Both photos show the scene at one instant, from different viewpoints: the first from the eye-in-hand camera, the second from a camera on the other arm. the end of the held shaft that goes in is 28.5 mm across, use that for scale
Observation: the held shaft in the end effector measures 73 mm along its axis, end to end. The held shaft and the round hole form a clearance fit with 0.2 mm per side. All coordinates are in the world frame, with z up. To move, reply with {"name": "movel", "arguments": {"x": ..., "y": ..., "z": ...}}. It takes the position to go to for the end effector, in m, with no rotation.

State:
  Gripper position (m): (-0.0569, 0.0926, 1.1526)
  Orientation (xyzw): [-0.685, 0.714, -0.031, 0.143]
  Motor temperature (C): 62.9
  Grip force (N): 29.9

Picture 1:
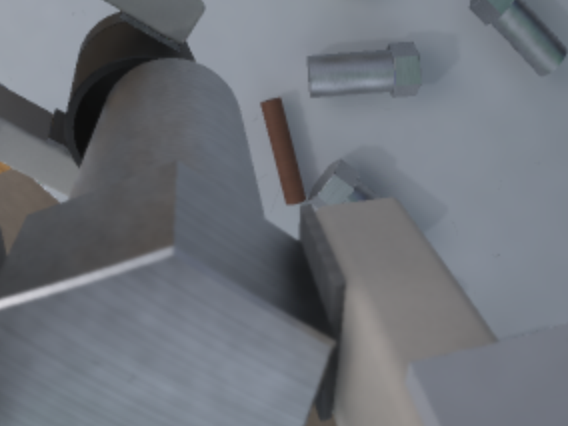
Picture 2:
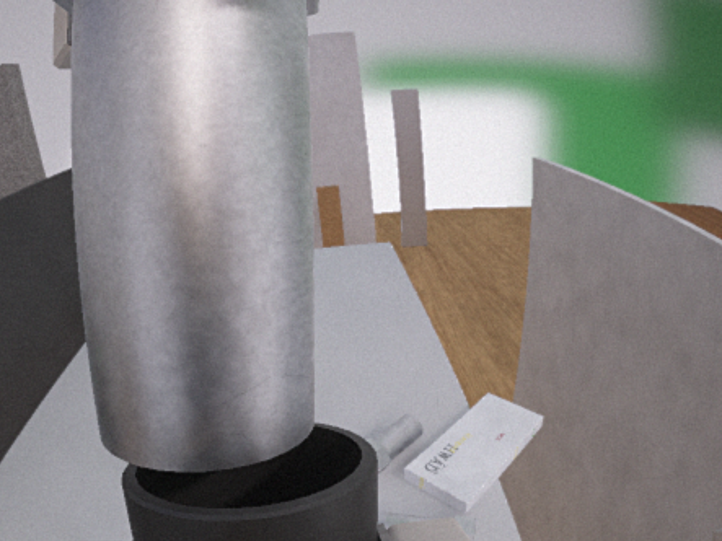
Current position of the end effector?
(-0.0569, 0.0926, 1.1526)

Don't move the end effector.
{"name": "movel", "arguments": {"x": -0.0569, "y": 0.0926, "z": 1.1526}}
